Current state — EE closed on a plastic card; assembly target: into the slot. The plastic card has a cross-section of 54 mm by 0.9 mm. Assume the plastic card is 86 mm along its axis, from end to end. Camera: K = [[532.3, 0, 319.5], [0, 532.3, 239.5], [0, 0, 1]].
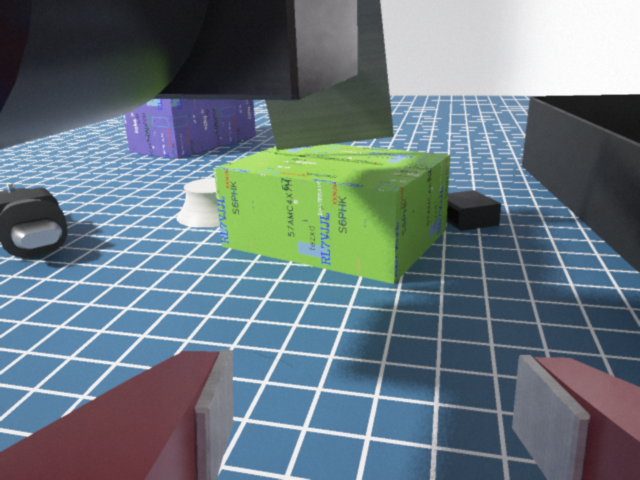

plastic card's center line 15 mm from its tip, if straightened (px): (333, 110)
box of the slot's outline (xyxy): [273, 152, 384, 165]
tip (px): (334, 143)
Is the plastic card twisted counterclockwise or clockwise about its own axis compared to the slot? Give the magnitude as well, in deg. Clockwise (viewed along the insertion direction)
23° counterclockwise
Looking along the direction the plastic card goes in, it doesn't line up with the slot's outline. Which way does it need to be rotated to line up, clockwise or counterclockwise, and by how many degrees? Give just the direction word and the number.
clockwise 23
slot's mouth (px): (326, 158)
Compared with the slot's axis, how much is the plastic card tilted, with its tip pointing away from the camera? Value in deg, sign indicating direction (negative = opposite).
11
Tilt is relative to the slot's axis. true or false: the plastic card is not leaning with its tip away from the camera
false
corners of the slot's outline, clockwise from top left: (273, 153), (276, 152), (384, 163), (381, 165)
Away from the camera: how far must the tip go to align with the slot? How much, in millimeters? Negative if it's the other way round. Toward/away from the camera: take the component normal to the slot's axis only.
-4.4
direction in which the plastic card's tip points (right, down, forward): [0.17, 0.83, 0.54]
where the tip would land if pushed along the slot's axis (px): (334, 156)
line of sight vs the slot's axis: 77°
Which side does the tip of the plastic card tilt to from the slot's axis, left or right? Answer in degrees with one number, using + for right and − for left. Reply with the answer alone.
8
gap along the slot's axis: 5.8 mm
